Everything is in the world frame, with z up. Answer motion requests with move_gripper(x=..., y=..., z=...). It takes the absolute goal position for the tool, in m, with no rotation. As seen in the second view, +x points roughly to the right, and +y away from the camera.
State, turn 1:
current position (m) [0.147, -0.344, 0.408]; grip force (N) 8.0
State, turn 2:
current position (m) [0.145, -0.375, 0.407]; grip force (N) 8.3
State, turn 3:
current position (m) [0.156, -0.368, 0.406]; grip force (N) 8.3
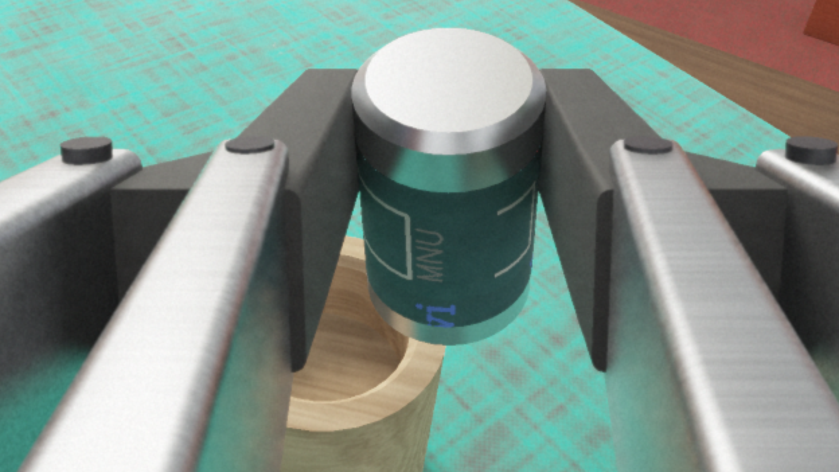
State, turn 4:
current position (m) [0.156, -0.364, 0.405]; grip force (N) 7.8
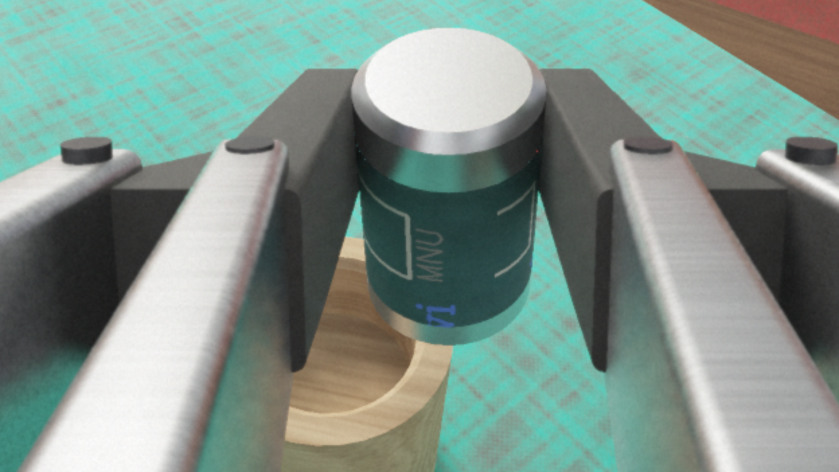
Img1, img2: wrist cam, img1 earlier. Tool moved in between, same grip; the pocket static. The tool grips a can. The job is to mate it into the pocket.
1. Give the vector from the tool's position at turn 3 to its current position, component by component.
[0.000, 0.004, -0.001]
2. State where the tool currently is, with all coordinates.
[0.156, -0.364, 0.405]
